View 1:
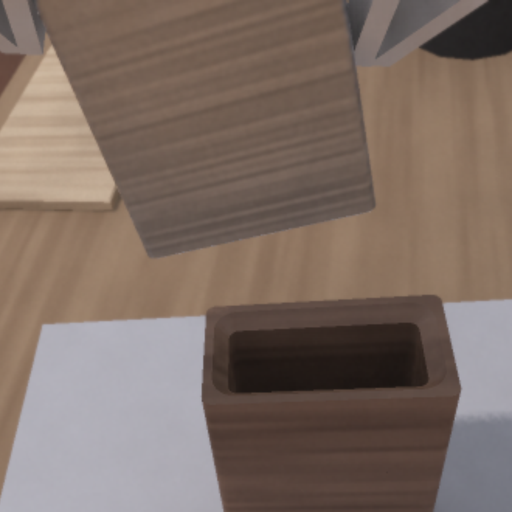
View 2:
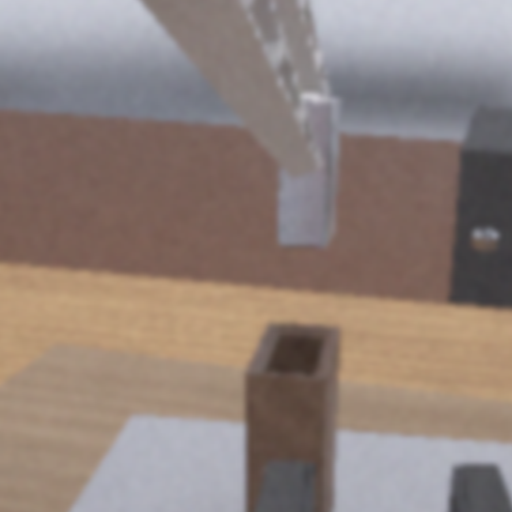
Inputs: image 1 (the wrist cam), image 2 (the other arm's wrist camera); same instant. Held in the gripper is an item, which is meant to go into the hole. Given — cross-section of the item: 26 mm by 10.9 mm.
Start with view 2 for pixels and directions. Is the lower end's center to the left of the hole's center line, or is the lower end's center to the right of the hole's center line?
Right
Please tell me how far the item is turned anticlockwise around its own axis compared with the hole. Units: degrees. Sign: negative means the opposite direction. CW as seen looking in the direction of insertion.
+1.7
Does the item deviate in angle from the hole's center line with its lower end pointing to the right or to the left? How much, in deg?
Left, 0.9 degrees
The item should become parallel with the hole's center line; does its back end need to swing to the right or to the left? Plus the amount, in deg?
Left, 0.9 degrees
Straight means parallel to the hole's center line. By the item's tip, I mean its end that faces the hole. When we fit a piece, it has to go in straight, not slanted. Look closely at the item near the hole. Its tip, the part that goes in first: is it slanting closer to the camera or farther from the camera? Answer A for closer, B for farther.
A
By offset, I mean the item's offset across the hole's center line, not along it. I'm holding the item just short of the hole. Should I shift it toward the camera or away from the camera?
I should shift it toward the camera.
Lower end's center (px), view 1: [257, 208]
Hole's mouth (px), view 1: [324, 347]
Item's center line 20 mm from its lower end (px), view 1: [210, 48]
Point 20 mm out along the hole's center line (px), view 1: [325, 235]
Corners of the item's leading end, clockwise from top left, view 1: [156, 205], [361, 157], [372, 211], [152, 259]
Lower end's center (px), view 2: [307, 240]
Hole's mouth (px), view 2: [295, 348]
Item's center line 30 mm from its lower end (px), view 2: [312, 106]
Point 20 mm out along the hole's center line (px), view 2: [297, 265]
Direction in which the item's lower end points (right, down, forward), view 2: [-0.05, 0.98, 0.21]
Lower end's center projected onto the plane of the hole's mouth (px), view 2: [304, 336]
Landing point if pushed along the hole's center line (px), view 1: [267, 344]
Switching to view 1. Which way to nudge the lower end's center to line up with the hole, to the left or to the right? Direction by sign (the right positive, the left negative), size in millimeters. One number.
+8
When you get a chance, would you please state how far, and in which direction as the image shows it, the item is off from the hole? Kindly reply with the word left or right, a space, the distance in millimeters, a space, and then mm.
left 8 mm
